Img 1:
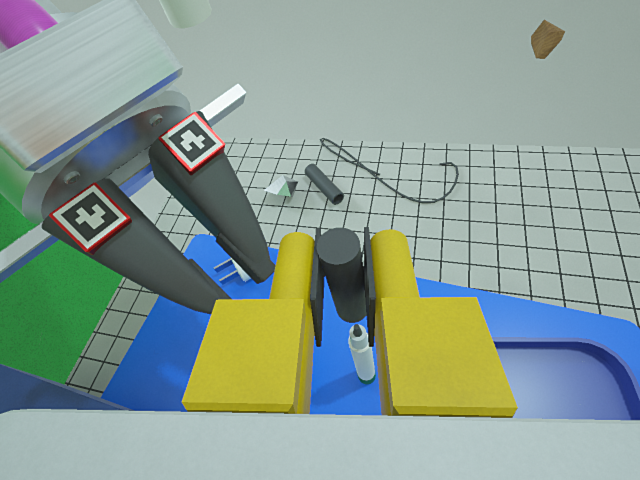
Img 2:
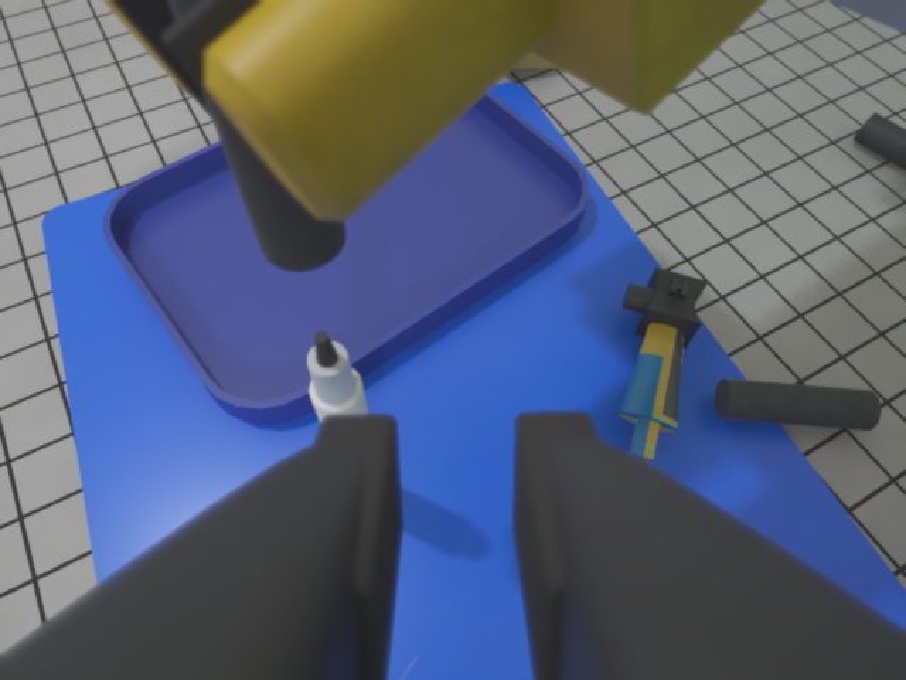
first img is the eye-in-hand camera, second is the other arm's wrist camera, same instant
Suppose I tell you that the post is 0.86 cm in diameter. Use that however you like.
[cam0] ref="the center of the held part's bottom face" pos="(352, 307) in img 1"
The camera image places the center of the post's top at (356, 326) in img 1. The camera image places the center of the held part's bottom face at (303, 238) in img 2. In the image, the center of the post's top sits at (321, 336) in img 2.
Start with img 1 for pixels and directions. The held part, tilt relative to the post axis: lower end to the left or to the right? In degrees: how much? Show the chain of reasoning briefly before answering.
Lower end at (352, 307)
30 mm back along its center line: (343, 270)
If it were straight, that would be at (344, 270)
The difference has a component of 0.6 px to the left
At about 3.1 px/mm, that's 0.6 / 3.1 = 0.2 mm
Its upper end leans asin(0.2 / 30) = 0° that way
So: 0°

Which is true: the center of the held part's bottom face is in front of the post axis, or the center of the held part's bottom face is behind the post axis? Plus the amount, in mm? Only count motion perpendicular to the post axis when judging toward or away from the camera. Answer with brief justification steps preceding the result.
Img 1: lower end at (352, 307), post at (356, 326)
Img 2: lower end at (303, 238), post at (321, 336)
Let g be the gap along the axis, d the offset away from img 1's camera, and s the offset to the right in img 1
s ≈ 0.0 mm
In img 1 it looks 7.3 mm out along the axis: 0.35 g + 0.94 d = 7.3
In img 2 it looks 14.7 mm out along the axis: 0.54 g - 0.43 d + 0.72 s = 14.7
Solving: g = 25.8 mm, d = -1.8 mm
So: 1.8 mm in front
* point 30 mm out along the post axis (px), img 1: (350, 298)
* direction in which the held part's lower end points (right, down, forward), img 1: [0.18, 0.56, 0.81]
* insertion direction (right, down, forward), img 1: [0.17, 0.56, 0.81]
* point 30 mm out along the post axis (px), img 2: (288, 225)
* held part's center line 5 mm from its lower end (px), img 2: (296, 215)
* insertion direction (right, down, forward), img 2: [-0.02, 0.52, 0.86]
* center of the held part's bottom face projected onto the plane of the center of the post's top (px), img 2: (328, 330)
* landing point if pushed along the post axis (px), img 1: (357, 330)
